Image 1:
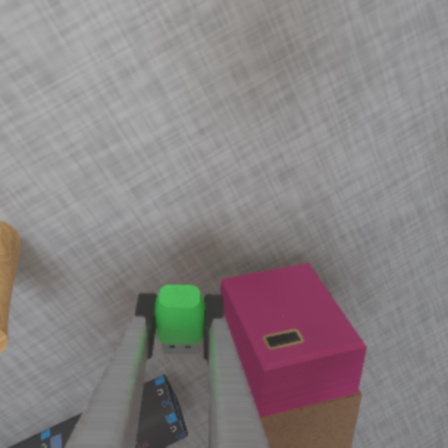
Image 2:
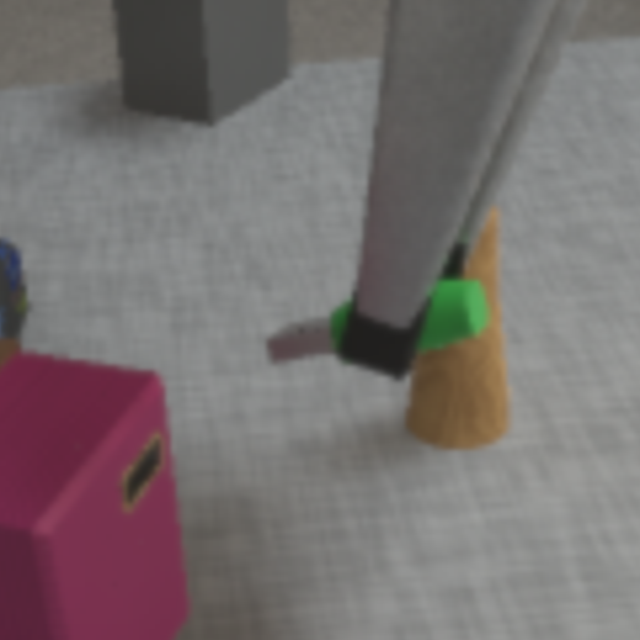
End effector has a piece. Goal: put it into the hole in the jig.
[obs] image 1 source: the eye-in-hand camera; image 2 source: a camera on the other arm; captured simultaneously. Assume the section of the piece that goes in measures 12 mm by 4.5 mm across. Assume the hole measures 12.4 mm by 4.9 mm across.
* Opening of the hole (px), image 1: (283, 339)
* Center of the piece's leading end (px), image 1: (180, 348)
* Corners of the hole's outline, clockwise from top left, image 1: (265, 337), (295, 330), (301, 340), (270, 347)
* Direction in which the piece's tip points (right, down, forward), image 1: [-0.03, 0.73, 0.69]
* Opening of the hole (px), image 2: (142, 471)
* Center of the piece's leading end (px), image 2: (279, 343)
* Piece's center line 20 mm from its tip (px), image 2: (390, 323)
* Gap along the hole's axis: 8 mm
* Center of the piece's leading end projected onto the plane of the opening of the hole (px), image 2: (238, 337)
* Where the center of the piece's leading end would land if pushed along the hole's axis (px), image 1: (180, 363)
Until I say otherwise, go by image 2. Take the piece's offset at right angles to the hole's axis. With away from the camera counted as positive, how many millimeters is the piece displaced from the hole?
32 mm
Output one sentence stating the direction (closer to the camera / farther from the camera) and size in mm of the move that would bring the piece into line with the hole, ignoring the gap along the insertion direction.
Move it 32 mm closer to the camera.
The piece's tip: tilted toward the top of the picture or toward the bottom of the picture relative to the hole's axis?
Down
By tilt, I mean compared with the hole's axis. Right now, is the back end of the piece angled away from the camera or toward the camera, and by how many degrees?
Toward the camera, 5.6 degrees
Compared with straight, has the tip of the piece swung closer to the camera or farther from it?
farther
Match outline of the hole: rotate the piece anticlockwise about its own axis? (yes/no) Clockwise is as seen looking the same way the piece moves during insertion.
Yes
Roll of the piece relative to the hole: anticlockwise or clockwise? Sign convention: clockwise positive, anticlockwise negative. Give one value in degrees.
17.0
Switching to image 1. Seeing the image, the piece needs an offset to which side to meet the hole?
The right
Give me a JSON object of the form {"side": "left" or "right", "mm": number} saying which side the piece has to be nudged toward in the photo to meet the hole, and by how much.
{"side": "right", "mm": 36}
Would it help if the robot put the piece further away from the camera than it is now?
Yes
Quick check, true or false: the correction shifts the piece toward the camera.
False
